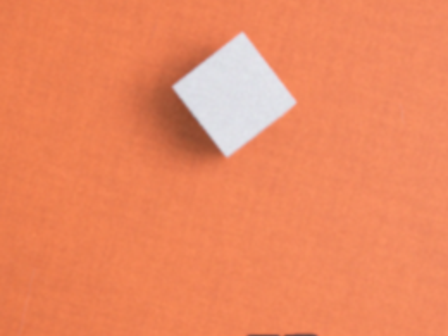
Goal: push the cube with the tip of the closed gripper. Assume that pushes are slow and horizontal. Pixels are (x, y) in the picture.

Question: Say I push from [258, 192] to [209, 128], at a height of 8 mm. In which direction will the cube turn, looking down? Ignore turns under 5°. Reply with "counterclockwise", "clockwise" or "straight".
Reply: clockwise

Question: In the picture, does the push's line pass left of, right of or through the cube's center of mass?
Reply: Left of it

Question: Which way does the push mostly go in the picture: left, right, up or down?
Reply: up
